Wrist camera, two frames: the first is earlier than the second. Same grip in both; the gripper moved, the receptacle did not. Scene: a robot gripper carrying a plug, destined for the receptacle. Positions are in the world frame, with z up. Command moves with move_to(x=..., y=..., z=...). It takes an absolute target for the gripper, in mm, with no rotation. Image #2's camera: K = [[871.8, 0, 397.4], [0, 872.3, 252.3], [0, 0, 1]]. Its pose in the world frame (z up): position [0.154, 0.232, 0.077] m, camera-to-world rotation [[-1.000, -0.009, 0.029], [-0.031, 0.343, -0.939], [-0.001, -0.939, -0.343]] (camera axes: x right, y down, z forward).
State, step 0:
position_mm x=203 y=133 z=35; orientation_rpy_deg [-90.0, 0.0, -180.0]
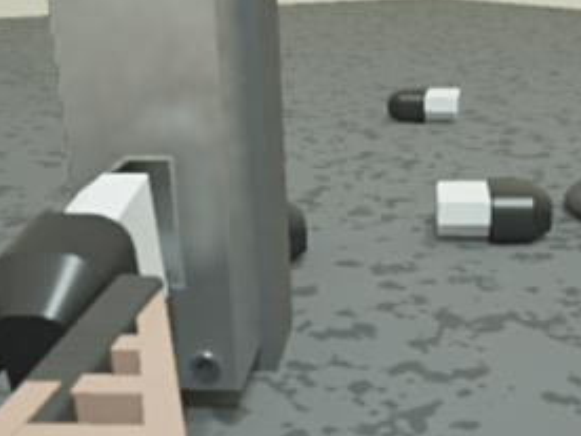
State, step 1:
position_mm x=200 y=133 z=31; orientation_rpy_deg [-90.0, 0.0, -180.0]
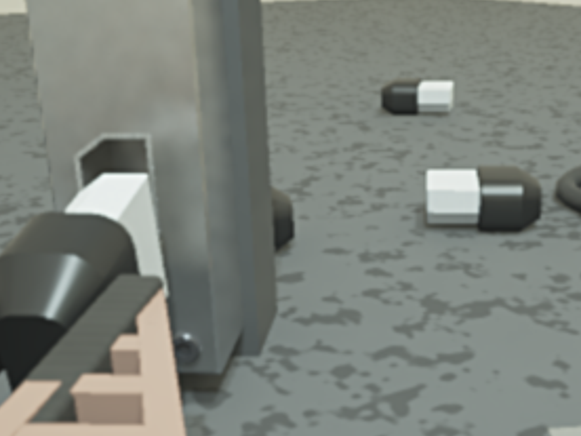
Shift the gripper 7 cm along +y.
move_to(x=200, y=203, z=31)

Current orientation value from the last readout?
[-90.0, 0.0, -180.0]

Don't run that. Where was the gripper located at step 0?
x=203 y=133 z=35
